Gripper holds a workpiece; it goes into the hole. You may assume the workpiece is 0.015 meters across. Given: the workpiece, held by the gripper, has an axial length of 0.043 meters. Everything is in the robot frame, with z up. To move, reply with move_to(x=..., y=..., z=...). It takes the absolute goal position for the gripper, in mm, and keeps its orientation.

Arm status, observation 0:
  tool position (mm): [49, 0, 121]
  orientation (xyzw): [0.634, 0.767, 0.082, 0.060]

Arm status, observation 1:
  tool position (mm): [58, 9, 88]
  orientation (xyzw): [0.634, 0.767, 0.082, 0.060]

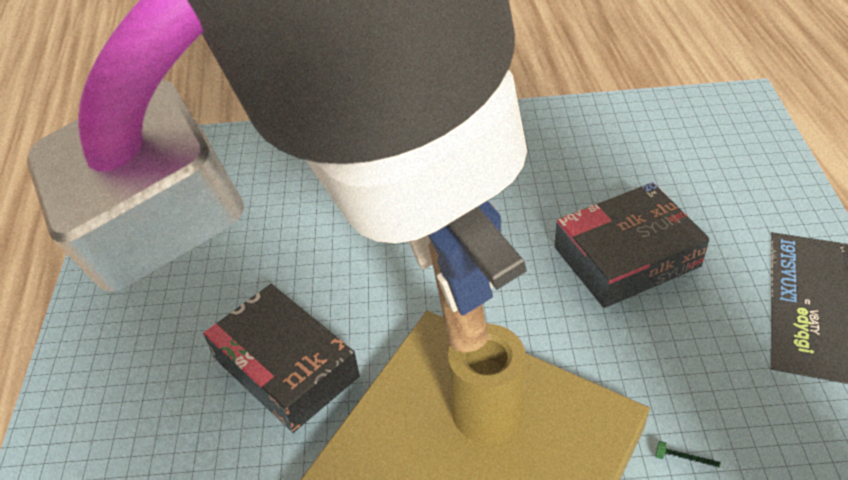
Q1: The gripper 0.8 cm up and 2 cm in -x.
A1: move_to(x=38, y=9, z=96)

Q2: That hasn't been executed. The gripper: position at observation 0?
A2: [49, 0, 121]

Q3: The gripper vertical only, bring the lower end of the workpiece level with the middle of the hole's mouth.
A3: move_to(x=58, y=9, z=85)
